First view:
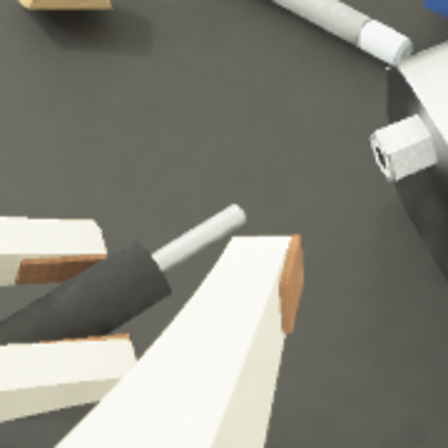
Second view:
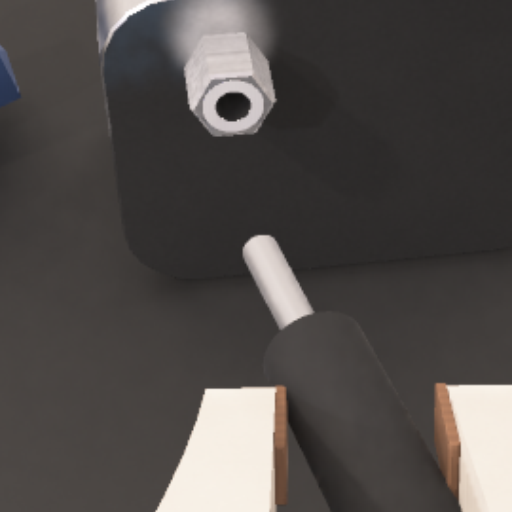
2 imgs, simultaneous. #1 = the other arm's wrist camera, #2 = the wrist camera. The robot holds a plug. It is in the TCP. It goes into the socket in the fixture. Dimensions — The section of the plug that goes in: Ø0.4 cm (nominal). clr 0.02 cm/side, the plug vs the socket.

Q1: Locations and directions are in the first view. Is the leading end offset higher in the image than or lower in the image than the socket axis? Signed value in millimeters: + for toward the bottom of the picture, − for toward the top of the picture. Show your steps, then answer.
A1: Leading end at (242, 212), socket at (381, 158)
Gap along the axis ≈ 26.9 mm
Pushed straight in, it lands at (381, 154)
Its miss has a component of 3.1 px toward the top of the picture
Scale that way ≈ 5.6 px/mm
Offset = 3.1 / 5.6 = 0.6 mm
Final answer: -0.6

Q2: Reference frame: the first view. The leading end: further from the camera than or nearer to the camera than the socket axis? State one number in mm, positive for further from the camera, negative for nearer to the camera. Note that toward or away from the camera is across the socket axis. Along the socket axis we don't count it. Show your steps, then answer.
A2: The first view: leading end at (242, 212), socket at (381, 158)
The second view: leading end at (257, 246), socket at (233, 106)
Let g be the gap along the axis, d the offset away from the first view's camera, and s the offset downward in the first view
s ≈ -0.6 mm
In the first view it looks 26.0 mm out along the axis: 0.97 g + 0.23 d = 26.0
In the second view it looks 0.1 mm across the axis (right is positive): -0.61 d + 0.8 s = 0.1
Solving: g = 27.0 mm, d = -1.0 mm
Final answer: -1.0

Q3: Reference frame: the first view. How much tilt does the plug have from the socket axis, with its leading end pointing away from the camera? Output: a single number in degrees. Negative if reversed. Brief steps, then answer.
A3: If it were straight, the plug would be seen about 84° from end-on
It's seen about 76° from end-on
Its tail end leans 84 - 76 = 8° nearer to the camera, so its leading end points further from the camera
Final answer: 8
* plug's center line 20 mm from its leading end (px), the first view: (142, 273)
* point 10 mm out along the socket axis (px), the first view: (331, 178)
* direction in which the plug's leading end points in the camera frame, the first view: [0.77, -0.53, 0.36]
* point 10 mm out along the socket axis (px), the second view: (242, 157)
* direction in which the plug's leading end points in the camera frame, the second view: [-0.35, -0.69, 0.63]
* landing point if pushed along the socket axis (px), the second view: (232, 99)
